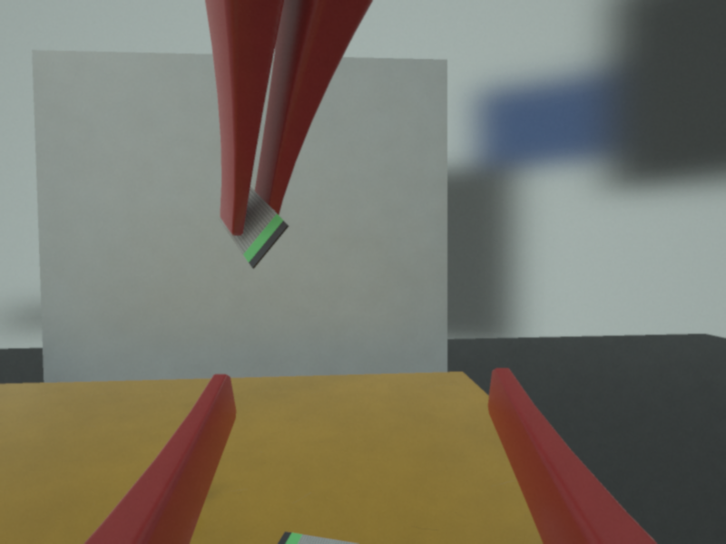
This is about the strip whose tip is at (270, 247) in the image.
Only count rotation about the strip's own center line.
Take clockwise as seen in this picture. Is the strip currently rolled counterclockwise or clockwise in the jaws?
Clockwise
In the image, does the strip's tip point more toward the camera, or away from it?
Toward
